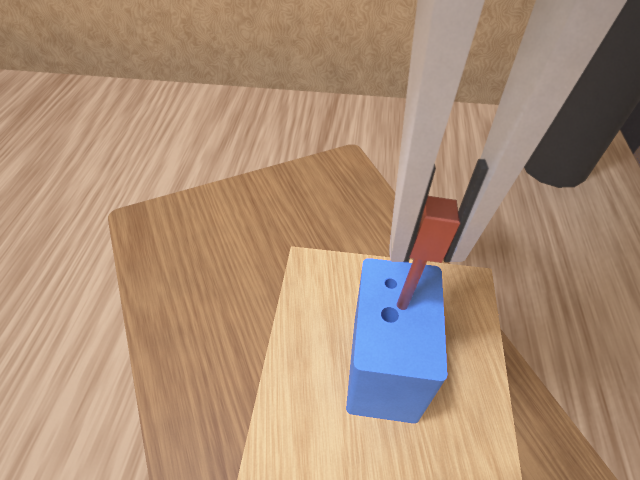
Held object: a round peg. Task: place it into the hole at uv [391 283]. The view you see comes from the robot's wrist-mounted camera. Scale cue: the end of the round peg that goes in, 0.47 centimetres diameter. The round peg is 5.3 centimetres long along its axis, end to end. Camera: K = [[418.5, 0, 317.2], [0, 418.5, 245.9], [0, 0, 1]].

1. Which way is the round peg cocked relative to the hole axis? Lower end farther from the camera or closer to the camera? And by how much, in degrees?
Closer, 5°

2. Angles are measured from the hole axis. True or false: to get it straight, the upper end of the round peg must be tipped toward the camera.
True

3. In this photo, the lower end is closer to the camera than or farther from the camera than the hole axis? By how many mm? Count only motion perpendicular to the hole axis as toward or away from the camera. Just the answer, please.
Closer, 9 mm

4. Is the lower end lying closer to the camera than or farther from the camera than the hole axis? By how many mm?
Closer, 9 mm

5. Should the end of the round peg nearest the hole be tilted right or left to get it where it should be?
right

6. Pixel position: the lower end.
x=402, y=305

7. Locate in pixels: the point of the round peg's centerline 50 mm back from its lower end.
x=438, y=215

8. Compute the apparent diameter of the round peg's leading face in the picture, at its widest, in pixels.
12 px

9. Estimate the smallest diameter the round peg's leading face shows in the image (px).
9 px

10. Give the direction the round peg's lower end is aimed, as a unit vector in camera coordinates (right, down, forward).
[-0.08, 0.67, 0.74]

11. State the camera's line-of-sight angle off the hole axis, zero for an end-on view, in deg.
35°

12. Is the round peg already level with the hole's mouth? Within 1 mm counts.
Yes

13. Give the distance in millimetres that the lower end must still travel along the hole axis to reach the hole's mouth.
0 mm

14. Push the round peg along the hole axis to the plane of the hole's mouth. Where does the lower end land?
x=402, y=305

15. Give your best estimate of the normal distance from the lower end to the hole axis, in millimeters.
11 mm
